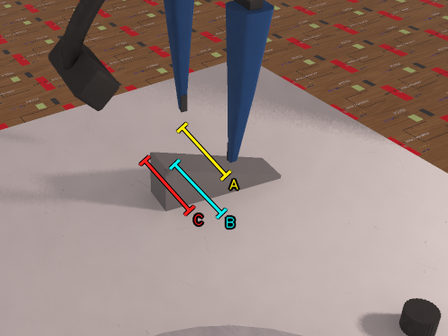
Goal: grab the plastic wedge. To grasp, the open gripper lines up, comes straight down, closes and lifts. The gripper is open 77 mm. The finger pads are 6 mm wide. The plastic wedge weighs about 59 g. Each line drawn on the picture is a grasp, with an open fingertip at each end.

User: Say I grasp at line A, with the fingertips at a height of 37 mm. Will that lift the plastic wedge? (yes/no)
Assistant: no
